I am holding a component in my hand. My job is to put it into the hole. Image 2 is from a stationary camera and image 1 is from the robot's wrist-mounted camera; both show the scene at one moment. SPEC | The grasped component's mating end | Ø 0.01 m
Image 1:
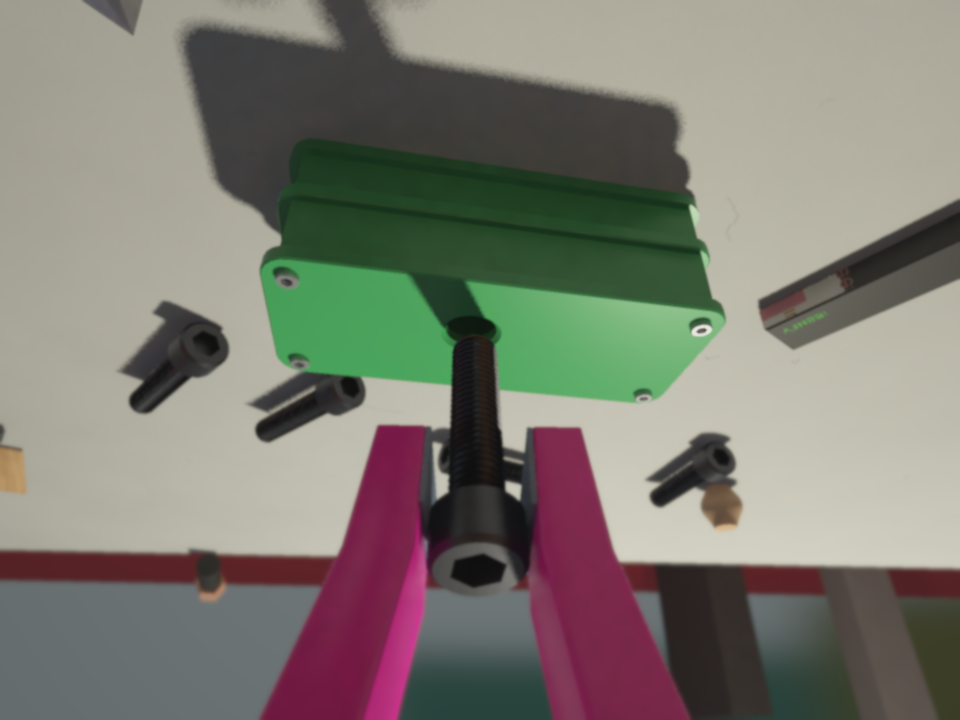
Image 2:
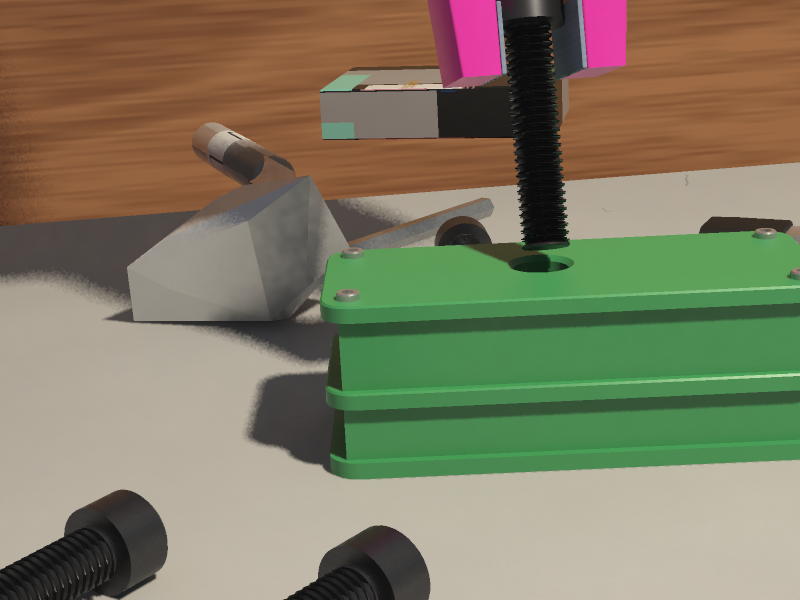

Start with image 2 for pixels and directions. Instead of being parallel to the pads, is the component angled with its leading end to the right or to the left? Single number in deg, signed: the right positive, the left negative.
-1
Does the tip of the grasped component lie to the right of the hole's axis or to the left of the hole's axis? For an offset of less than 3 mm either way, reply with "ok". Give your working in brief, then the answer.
Leading end at (546, 247), hole at (540, 263)
Gap along the axis ≈ 3.6 mm
Pushed straight in, it lands at (546, 265)
Its miss has a component of 6.0 px to the right
Scale that way ≈ 5.0 px/mm
Offset = 6.0 / 5.0 = 1.2 mm
=> ok
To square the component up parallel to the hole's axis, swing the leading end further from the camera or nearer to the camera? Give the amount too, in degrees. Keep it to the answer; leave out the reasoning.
20° further
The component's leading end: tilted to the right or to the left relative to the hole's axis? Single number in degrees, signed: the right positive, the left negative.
+4
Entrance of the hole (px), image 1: (471, 333)
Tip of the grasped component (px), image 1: (474, 351)
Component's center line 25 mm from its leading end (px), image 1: (475, 430)
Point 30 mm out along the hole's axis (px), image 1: (468, 460)
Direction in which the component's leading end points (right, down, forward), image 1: [-0.02, -0.60, 0.80]
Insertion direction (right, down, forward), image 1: [0.01, -0.84, 0.54]
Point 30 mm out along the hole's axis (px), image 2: (537, 115)
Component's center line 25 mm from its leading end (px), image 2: (535, 124)
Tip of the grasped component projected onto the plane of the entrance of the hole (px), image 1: (474, 338)
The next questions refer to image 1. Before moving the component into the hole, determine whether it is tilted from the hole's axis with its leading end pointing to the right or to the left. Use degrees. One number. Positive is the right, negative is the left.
-1
